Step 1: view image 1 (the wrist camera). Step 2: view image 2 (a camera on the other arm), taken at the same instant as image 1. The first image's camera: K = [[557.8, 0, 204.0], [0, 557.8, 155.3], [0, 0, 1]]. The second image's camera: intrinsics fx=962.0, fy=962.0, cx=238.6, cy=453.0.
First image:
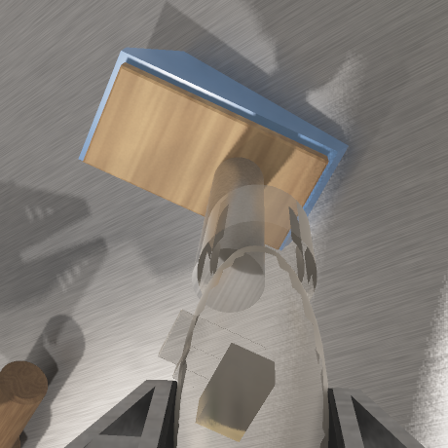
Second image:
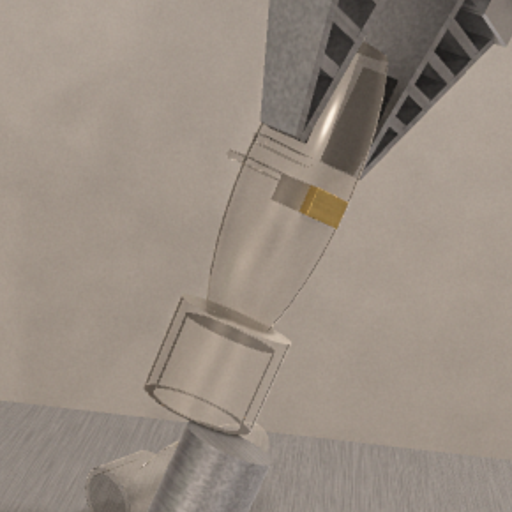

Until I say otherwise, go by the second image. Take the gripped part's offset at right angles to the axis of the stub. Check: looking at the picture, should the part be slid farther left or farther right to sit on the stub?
Farther right
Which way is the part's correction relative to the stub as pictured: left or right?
Right
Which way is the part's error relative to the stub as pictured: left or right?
Left
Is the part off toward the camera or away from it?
away
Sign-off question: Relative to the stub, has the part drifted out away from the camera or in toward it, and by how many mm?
Out away from the camera, 13 mm
